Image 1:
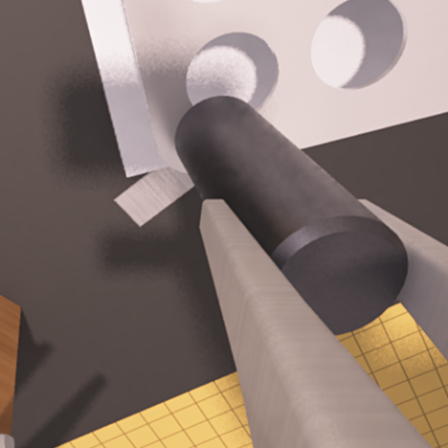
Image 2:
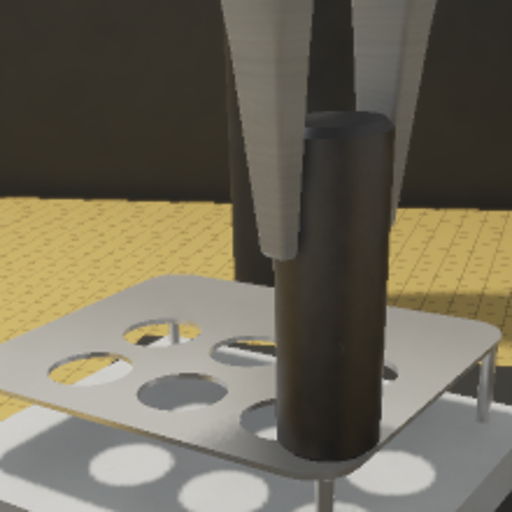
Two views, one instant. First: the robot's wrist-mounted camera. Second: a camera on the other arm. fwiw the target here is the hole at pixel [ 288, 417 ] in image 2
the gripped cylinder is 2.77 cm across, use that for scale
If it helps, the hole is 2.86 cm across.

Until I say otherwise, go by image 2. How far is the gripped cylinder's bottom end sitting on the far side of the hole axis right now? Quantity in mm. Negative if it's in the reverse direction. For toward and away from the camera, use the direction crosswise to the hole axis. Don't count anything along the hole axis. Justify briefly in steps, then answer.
Image 2: tip at (328, 441), hole at (288, 417)
Image 1: tip at (216, 135), hole at (232, 78)
Let g be the gap along the axis, d the offset away from image 2's camera, and s the offset to the right in image 2
s ≈ 10.9 mm
In image 2 it looks -6.7 mm out along the axis: 0.9 g + 0.43 d - 0.01 s = -6.7
In image 1 it looks 16.6 mm across the axis (down is positive): -0.99 d + 0.12 s = 16.6
Solving: g = 0.1 mm, d = -15.4 mm
Answer: -15.4
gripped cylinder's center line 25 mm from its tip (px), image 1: (240, 165)
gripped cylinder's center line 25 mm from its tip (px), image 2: (329, 355)
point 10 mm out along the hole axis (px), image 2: (288, 385)
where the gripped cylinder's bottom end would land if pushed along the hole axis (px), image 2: (328, 442)
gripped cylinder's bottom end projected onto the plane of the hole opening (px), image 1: (216, 135)
